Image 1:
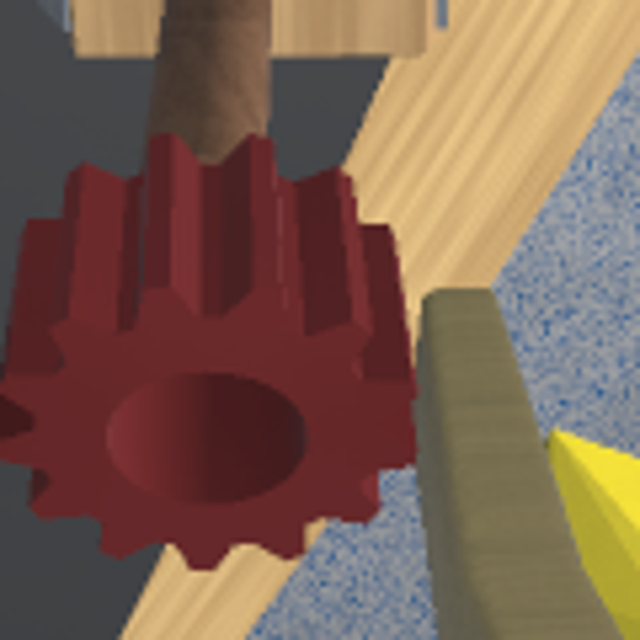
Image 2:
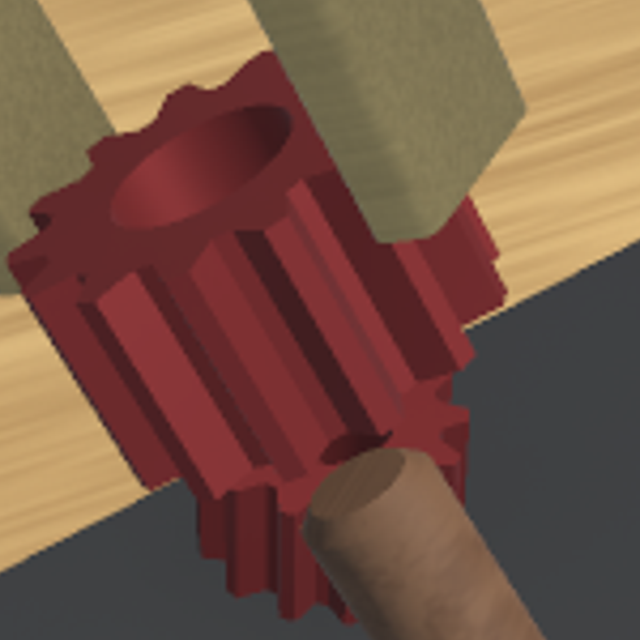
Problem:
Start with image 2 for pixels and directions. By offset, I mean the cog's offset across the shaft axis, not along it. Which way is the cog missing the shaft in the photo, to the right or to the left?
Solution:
It's missing it to the right.
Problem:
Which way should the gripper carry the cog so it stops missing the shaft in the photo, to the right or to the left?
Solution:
It should carry it to the left.
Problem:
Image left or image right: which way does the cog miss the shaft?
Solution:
Image right
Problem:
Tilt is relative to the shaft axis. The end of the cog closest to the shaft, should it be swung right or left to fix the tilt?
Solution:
It should be swung right.
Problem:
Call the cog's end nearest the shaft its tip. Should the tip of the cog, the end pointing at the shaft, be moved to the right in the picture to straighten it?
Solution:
Yes
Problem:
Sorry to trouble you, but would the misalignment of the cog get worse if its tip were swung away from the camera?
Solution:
Yes
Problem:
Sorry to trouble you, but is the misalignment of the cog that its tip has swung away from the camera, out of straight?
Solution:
Yes
